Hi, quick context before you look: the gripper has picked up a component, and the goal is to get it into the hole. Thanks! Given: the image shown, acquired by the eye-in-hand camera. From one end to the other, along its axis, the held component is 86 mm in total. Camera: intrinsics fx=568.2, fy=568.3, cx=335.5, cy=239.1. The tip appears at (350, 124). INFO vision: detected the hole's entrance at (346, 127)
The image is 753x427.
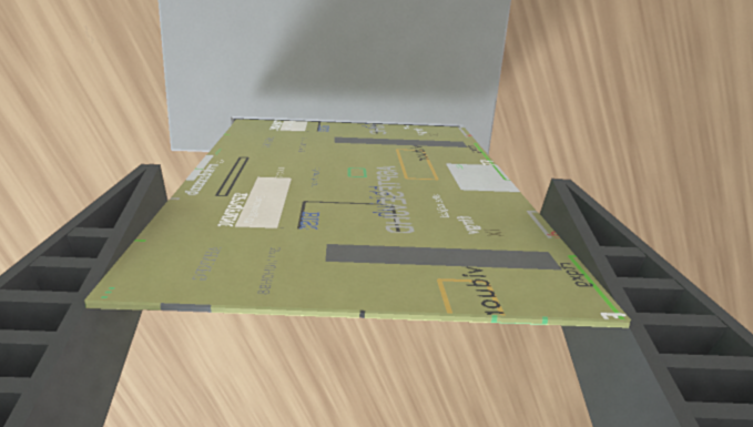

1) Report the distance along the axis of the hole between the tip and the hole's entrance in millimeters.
Hard to tell when looking along the axis: about 0 to 14 mm. A look from the side would help.

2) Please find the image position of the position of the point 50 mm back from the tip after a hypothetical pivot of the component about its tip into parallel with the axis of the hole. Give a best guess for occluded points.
(353, 194)

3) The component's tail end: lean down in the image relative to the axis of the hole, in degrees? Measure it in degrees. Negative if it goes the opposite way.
0

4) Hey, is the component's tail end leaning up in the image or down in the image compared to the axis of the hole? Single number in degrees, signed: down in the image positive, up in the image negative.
0

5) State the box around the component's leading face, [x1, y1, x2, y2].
[242, 119, 458, 130]

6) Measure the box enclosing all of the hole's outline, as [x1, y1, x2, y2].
[232, 118, 460, 136]

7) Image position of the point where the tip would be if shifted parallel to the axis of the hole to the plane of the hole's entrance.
(350, 121)

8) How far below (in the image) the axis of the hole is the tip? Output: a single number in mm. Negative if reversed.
-1.4

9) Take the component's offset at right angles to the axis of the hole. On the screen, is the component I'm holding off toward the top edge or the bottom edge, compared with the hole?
top

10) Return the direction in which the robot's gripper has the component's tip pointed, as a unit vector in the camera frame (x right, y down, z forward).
[0.02, -0.40, 0.92]

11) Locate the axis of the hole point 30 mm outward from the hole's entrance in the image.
(346, 161)

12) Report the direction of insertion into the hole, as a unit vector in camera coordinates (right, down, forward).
[0.02, -0.40, 0.92]

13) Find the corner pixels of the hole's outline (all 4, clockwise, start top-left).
(232, 118), (460, 126), (459, 136), (233, 128)
